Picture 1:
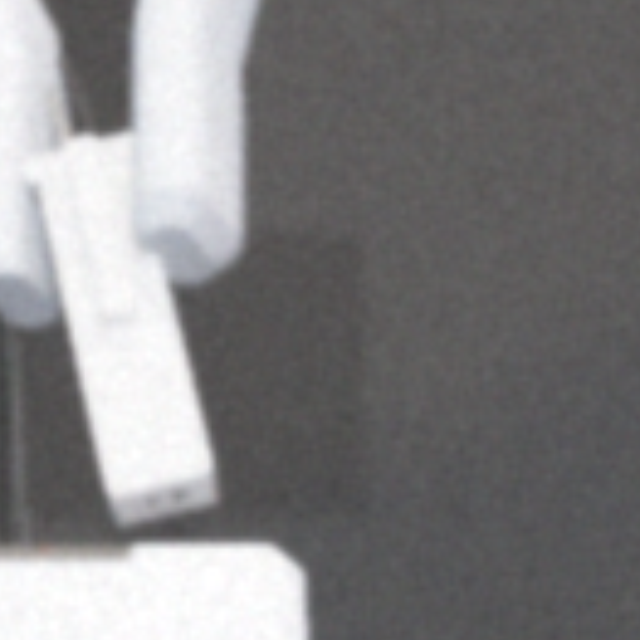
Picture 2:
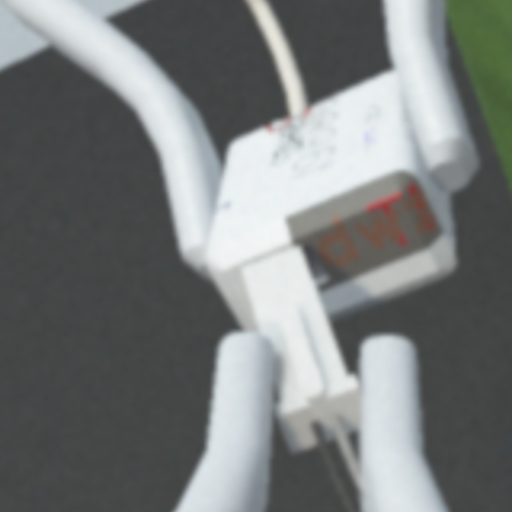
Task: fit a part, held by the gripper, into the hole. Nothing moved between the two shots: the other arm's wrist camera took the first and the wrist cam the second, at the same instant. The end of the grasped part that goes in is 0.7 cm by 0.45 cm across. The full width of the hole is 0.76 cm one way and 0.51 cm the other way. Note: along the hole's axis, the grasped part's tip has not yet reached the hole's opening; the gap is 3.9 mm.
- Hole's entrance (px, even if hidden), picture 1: x=163, y=568
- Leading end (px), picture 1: x=165, y=499
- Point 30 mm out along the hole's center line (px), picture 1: x=159, y=187
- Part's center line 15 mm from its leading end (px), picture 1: x=122, y=321
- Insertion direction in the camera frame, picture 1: [0.00, 0.95, -0.30]
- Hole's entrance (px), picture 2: x=289, y=274
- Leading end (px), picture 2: x=276, y=271
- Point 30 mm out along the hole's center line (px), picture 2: x=274, y=420
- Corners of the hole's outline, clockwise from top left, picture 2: x=251, y=269, x=309, y=244, x=328, y=279, x=270, y=303
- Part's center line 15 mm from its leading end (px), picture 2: x=299, y=342
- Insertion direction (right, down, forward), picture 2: [0.06, -0.55, 0.83]
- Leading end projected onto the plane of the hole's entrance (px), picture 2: x=278, y=255
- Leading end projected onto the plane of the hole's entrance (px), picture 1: x=165, y=552
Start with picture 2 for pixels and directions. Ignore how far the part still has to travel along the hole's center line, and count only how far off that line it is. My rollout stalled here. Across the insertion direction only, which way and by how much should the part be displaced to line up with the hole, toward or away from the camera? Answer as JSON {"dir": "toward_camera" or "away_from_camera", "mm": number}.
{"dir": "away_from_camera", "mm": 2.4}
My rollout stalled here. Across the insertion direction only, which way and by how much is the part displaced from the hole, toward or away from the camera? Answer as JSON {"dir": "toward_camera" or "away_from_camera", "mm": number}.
{"dir": "toward_camera", "mm": 2.4}
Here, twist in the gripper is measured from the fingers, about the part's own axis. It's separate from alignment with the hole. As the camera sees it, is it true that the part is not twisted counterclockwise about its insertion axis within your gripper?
No
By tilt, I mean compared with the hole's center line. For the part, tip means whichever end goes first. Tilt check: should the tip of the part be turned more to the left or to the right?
right
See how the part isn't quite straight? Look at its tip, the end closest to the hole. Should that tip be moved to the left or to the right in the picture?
Right
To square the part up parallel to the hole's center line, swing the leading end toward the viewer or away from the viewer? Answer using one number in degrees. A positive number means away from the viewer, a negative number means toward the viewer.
0.4
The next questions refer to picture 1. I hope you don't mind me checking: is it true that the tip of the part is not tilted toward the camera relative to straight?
No
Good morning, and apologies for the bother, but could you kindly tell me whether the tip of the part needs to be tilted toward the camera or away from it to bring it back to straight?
Away
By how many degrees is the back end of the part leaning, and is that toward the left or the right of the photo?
11.1°, toward the left.
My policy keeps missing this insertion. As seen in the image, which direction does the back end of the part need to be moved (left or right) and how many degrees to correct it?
Right, 11.1 degrees
